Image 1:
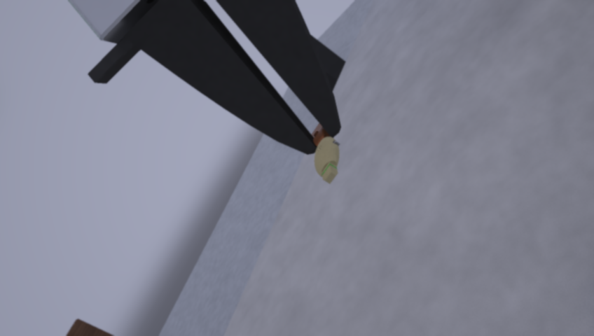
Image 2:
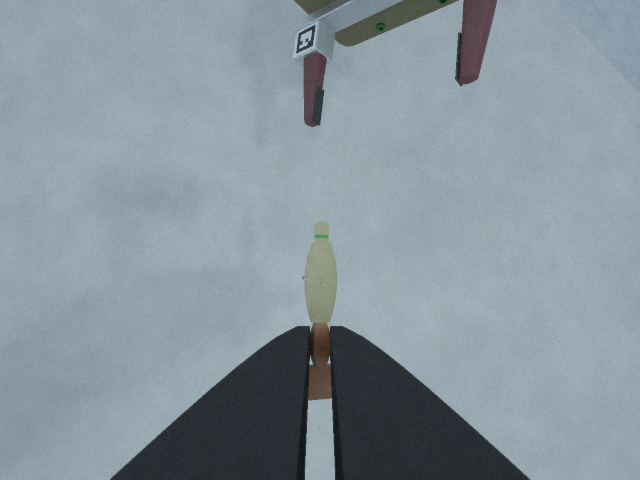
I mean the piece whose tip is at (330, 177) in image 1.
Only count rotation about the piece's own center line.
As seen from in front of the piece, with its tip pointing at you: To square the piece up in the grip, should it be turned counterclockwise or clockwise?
Clockwise

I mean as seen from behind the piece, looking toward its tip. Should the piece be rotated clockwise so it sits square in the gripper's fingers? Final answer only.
No
